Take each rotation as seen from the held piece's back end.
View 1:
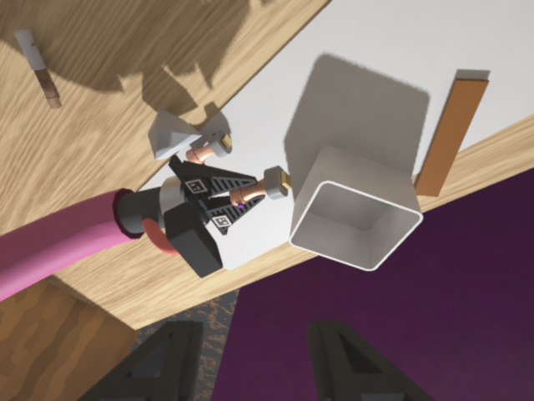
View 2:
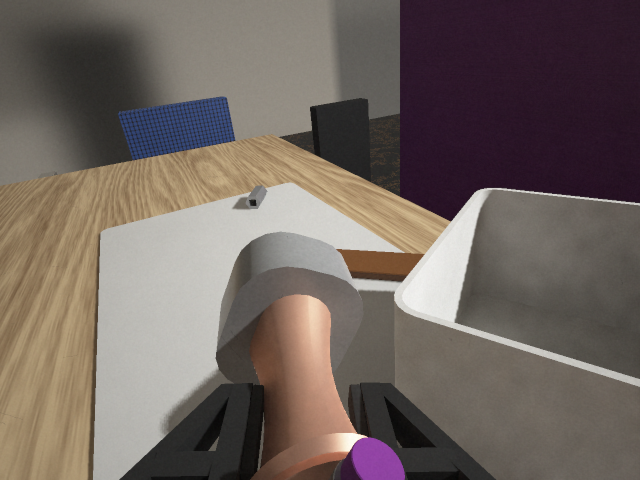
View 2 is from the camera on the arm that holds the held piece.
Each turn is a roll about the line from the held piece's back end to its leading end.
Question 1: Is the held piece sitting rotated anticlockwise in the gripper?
No
